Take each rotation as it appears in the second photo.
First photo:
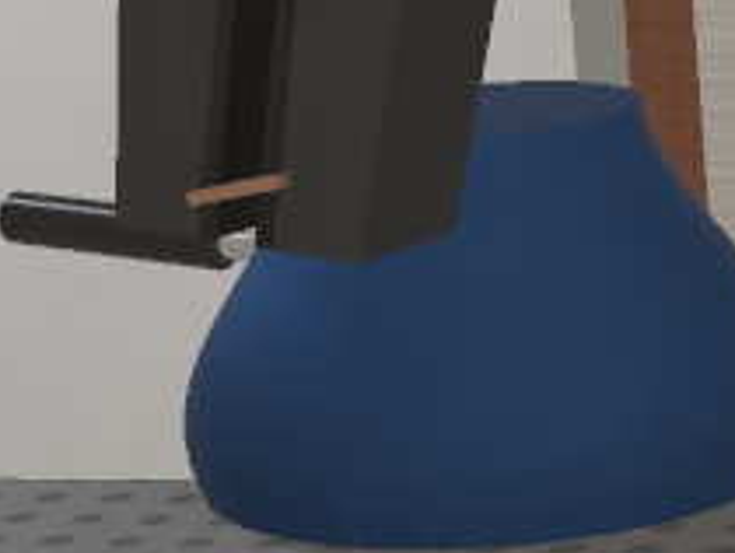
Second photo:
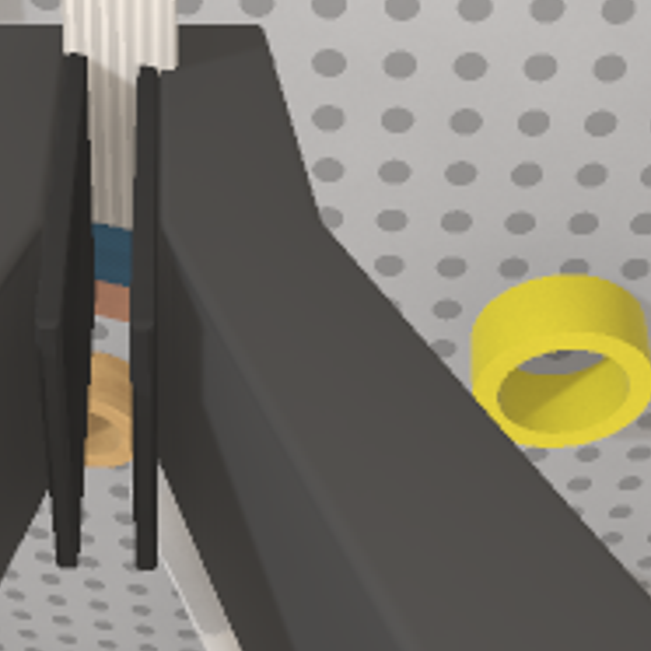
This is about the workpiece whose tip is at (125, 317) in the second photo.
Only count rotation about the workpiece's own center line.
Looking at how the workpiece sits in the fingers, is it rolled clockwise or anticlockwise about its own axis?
clockwise
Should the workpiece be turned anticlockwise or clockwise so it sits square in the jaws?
anticlockwise
